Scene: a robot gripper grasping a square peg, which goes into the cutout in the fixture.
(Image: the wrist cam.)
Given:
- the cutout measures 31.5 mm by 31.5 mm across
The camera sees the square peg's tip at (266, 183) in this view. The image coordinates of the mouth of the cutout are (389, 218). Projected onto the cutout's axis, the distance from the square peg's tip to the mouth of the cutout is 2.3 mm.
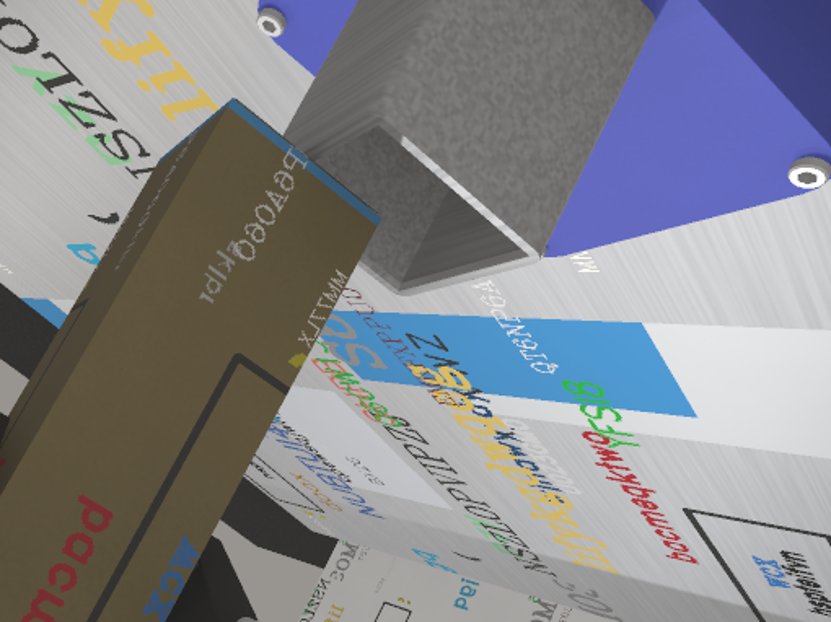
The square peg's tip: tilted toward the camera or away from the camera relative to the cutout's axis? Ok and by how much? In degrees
Toward, 1°
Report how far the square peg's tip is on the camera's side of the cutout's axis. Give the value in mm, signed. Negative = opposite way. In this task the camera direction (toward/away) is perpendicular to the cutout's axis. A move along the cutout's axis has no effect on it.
-5
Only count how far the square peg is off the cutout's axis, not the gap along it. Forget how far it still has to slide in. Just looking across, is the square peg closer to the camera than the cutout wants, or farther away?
farther away
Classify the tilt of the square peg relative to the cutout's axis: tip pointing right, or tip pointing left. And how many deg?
0°
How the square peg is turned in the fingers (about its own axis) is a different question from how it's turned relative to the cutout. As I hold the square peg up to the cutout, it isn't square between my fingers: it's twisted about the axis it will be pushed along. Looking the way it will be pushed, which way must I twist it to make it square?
Counterclockwise
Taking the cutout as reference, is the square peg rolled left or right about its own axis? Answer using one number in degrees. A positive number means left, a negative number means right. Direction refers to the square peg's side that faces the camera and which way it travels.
+1
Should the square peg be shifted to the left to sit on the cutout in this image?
No
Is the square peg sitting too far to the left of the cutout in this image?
Yes
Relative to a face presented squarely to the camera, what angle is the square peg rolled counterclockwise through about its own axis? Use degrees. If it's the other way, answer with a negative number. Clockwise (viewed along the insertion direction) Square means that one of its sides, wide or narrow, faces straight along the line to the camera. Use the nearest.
-16
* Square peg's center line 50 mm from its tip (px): (126, 429)
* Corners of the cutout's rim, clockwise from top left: (272, 187), (377, 129), (520, 253), (398, 287)
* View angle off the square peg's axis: 62°
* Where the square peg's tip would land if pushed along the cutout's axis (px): (272, 172)
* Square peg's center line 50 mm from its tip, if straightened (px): (128, 429)
